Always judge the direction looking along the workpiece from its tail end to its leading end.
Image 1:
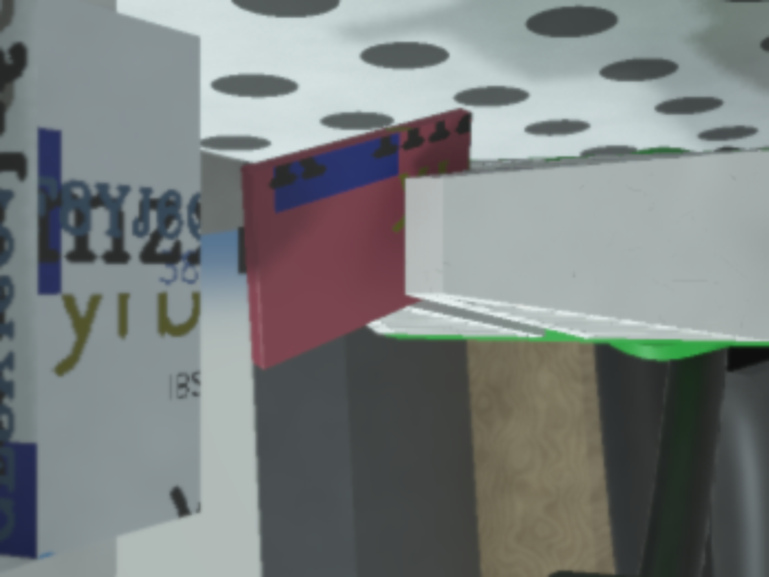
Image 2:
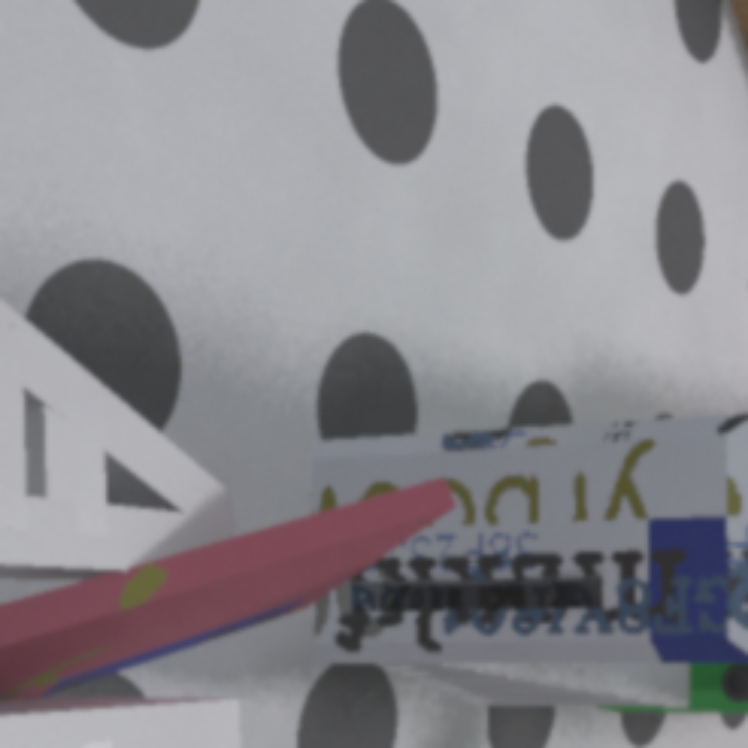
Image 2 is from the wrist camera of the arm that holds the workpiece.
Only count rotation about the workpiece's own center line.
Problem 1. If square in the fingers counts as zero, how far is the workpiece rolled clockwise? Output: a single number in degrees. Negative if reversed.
-16
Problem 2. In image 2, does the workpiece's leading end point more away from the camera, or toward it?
away
